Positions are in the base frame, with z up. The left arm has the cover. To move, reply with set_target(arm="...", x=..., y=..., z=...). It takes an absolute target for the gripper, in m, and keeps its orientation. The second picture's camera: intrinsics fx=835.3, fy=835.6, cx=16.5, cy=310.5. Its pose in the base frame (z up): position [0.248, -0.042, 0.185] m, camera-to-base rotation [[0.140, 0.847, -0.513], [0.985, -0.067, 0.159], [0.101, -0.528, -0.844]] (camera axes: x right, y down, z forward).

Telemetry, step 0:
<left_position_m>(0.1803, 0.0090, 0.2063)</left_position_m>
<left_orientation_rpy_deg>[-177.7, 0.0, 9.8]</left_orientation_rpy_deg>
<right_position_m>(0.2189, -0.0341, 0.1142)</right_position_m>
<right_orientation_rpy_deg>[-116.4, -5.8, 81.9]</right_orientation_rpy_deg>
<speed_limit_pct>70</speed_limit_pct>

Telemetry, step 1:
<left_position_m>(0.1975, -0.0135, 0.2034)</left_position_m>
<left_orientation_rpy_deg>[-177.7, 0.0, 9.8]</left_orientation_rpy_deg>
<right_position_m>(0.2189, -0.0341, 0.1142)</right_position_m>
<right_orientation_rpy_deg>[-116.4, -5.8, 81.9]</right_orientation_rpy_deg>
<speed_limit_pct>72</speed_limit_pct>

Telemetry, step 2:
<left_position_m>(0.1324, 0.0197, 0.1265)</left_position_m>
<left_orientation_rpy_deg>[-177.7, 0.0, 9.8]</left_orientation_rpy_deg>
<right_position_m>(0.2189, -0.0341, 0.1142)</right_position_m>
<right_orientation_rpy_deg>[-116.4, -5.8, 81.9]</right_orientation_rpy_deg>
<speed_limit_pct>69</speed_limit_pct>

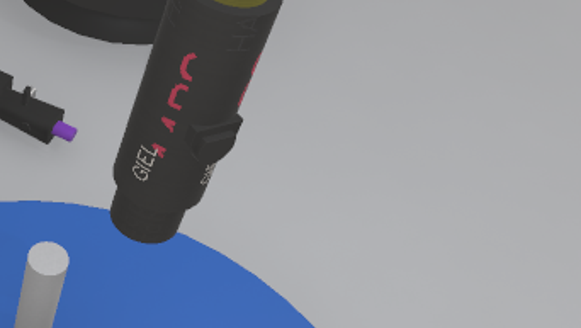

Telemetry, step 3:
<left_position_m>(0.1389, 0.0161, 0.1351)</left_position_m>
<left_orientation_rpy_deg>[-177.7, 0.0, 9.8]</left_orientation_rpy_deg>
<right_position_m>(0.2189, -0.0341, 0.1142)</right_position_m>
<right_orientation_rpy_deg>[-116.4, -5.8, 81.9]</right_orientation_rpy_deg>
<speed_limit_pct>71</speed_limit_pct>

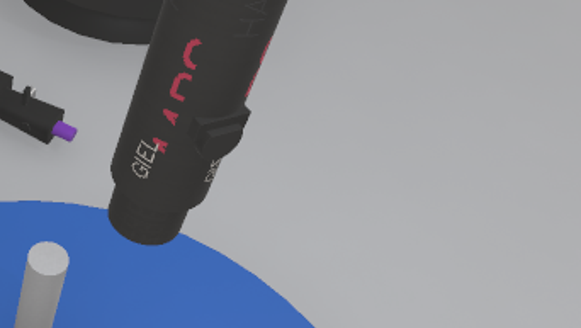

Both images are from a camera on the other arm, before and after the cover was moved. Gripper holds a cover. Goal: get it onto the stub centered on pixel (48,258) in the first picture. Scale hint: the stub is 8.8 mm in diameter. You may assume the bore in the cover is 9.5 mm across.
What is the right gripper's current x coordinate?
0.2189 m
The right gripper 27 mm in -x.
set_target(arm="right", x=0.1919, y=-0.0341, z=0.1142)
